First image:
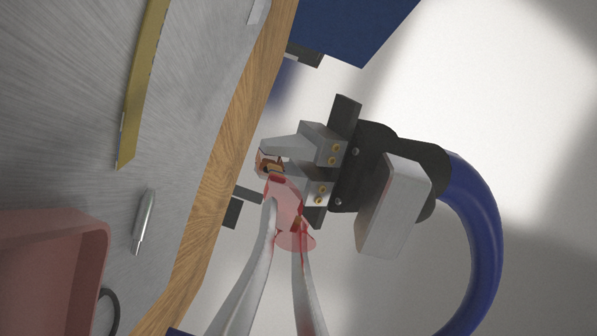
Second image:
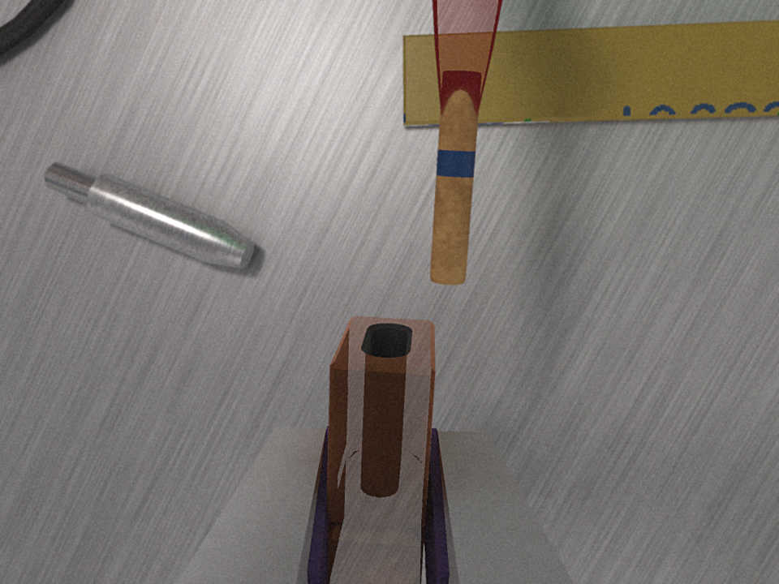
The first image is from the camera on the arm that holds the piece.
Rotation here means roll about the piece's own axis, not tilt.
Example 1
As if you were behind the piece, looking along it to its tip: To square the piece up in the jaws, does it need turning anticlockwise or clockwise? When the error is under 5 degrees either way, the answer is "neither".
clockwise

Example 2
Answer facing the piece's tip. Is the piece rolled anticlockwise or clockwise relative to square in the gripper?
clockwise
